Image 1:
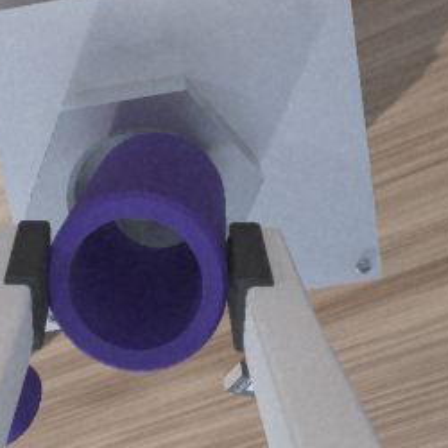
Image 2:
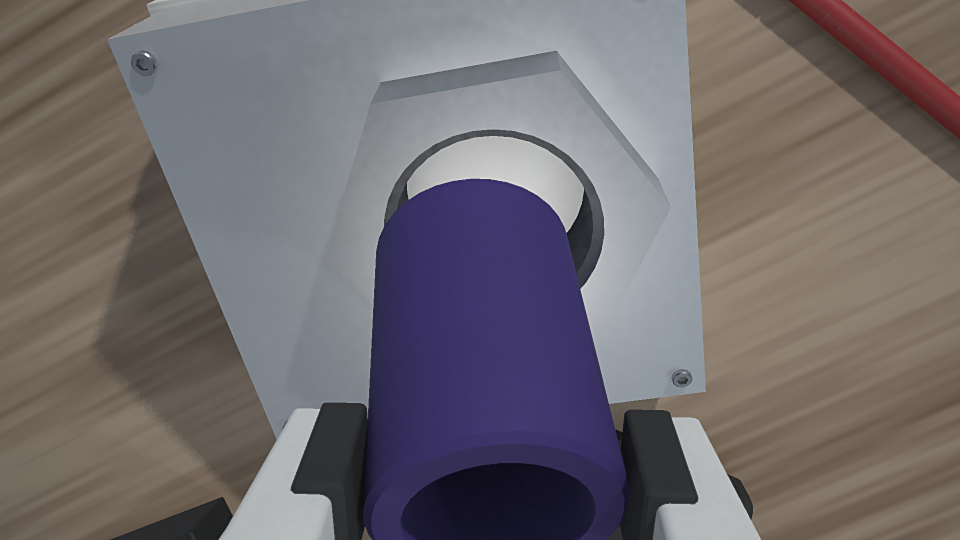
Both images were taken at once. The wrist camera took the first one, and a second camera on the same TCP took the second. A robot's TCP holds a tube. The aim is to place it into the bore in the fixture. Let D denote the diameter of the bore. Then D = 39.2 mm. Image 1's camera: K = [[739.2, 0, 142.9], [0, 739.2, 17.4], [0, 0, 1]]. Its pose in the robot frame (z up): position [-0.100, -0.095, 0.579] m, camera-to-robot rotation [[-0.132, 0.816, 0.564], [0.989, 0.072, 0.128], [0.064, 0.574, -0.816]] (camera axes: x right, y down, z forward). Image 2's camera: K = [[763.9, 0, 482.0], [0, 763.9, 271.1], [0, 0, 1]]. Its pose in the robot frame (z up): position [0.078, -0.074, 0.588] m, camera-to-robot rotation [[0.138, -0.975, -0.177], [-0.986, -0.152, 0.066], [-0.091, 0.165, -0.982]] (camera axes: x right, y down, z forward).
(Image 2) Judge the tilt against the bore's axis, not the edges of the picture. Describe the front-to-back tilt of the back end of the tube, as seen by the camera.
Leaning away from the camera

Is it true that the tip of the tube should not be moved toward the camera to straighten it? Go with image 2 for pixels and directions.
Yes

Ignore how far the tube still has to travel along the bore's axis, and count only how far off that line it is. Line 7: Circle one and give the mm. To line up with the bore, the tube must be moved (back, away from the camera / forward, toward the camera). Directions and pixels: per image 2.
Forward, toward the camera, 2.7 mm

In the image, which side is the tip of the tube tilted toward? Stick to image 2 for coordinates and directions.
Left

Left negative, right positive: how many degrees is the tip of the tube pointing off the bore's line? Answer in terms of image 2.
-6°

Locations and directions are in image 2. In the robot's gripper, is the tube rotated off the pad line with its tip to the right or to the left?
Left

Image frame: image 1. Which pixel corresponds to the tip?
(157, 199)

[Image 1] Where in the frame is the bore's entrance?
(143, 198)

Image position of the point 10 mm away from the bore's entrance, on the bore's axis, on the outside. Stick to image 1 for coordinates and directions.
(143, 216)

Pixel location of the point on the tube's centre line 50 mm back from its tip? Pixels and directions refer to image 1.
(138, 272)

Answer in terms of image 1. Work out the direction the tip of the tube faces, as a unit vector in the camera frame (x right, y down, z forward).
[0.10, -0.06, 0.99]

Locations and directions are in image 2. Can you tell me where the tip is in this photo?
(473, 258)

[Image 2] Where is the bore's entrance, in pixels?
(493, 234)

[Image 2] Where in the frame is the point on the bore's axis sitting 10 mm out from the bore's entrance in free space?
(492, 259)

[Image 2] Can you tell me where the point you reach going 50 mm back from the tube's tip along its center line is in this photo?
(495, 484)

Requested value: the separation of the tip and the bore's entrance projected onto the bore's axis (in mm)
5.2 mm

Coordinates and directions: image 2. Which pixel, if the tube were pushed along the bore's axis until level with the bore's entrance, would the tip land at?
(474, 245)

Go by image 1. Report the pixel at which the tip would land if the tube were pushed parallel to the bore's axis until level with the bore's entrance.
(157, 190)
